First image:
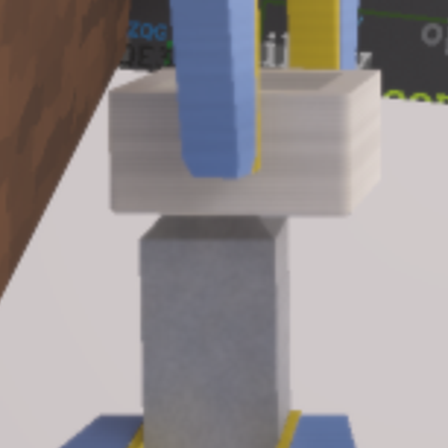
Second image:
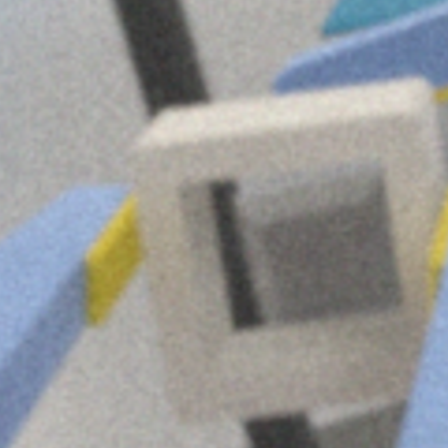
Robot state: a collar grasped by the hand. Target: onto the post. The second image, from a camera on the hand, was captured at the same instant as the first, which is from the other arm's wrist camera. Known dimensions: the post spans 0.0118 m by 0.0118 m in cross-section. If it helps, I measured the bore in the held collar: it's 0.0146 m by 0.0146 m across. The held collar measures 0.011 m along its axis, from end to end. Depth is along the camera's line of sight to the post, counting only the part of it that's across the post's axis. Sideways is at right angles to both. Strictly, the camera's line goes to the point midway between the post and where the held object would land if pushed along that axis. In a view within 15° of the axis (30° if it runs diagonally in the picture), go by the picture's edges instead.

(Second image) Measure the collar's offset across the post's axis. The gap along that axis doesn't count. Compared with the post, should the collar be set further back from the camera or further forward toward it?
Further back
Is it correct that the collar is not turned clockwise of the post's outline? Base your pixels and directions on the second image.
No
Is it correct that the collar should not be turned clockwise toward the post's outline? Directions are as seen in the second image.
Yes
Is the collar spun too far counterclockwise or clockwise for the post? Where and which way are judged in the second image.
Clockwise
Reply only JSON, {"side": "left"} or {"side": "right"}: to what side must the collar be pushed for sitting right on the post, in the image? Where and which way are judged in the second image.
{"side": "right"}
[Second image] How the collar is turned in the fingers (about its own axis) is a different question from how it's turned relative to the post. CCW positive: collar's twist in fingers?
+8°
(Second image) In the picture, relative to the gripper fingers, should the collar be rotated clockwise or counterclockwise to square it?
It should be rotated clockwise.
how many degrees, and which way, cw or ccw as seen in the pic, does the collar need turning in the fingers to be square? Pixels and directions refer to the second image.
8° cw
